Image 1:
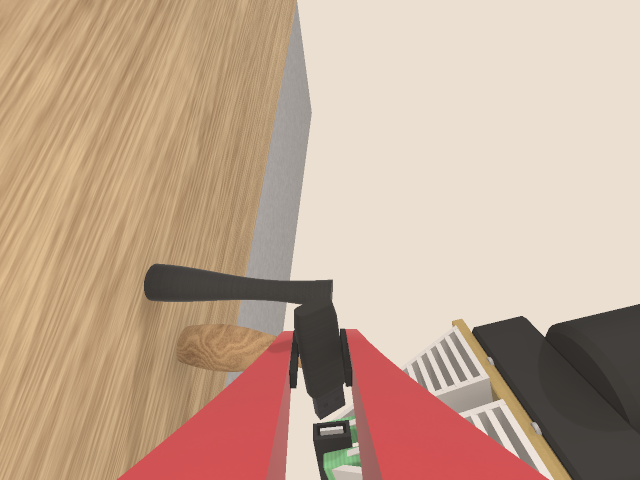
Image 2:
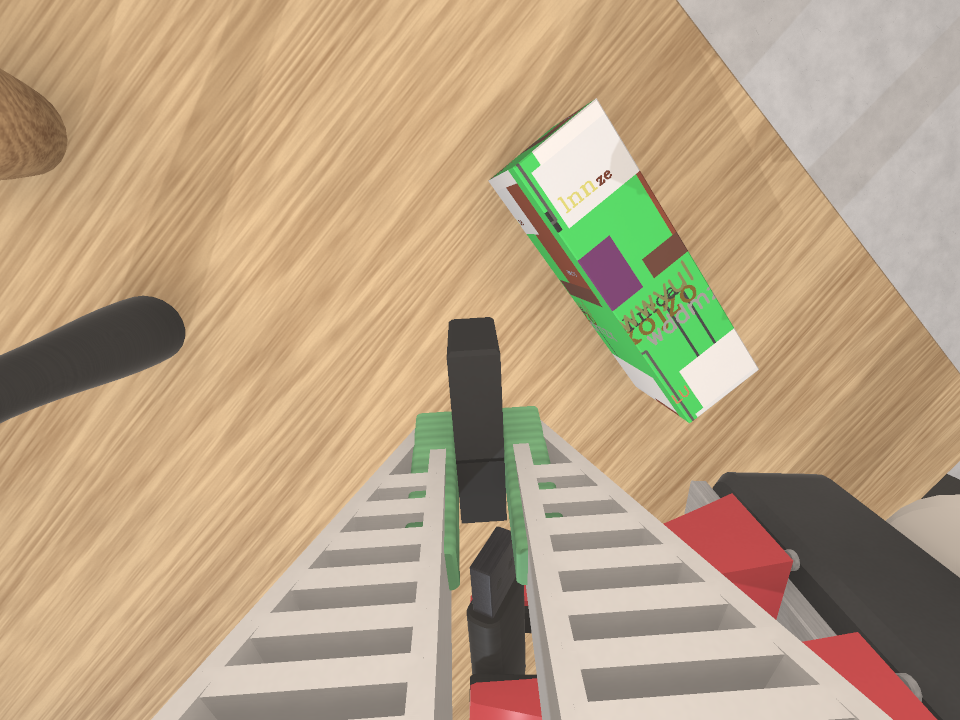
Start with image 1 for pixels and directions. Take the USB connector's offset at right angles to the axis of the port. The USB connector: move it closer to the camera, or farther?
Farther
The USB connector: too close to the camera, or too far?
Too close
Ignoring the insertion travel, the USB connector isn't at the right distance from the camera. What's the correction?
Move it farther from the camera.
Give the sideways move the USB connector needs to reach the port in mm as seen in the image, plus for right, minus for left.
-1.0 mm
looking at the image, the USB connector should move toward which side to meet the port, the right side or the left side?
the left side
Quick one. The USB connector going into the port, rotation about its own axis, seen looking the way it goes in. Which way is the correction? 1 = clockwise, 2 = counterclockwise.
1
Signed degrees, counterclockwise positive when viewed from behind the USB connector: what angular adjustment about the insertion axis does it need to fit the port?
-30
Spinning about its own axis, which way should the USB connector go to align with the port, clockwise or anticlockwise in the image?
It should go clockwise.
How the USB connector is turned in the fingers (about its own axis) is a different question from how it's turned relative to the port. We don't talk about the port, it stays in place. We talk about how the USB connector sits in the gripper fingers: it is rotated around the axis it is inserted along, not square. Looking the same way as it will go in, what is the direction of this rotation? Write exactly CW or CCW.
CCW
